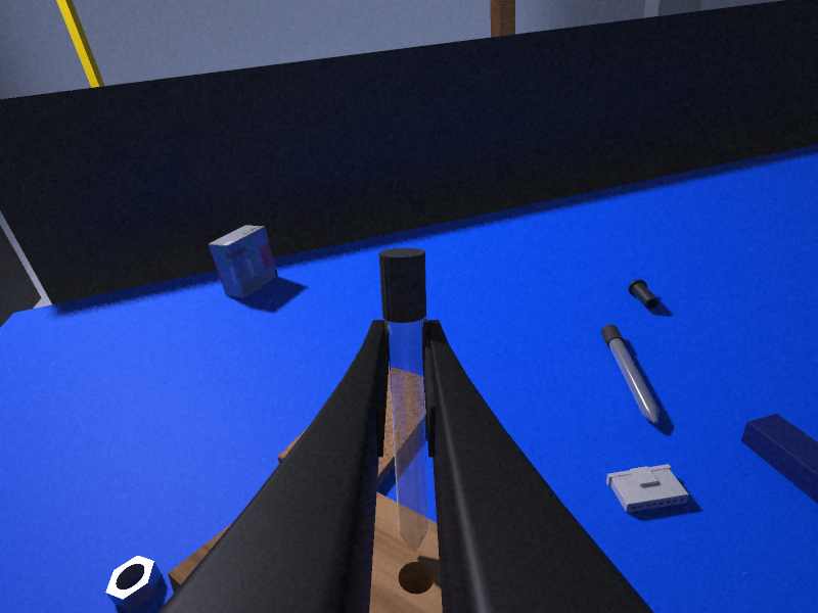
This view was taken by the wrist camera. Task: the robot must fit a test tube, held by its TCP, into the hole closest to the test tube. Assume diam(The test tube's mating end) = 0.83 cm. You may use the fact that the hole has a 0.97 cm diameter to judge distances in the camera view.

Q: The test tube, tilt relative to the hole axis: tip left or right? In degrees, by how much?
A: right, 1 deg
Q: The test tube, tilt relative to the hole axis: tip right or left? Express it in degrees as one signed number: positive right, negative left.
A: +1
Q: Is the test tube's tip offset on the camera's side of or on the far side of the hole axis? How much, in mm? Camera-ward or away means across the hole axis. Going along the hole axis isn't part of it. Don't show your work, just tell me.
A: far side, 7.2 mm
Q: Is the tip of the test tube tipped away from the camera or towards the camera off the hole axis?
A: towards
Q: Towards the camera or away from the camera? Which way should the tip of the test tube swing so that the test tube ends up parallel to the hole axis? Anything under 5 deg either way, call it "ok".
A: ok
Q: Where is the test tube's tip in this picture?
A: [413, 548]
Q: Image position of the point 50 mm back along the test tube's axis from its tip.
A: [407, 393]
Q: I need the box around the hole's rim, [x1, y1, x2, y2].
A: [398, 561, 434, 593]
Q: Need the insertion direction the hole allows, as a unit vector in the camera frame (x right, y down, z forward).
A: [0.02, 0.92, 0.38]
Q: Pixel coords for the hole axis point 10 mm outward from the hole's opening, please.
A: [415, 550]
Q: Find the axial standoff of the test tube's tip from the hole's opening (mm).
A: 2.2 mm
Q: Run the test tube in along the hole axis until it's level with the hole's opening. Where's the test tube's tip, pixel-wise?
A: [414, 554]
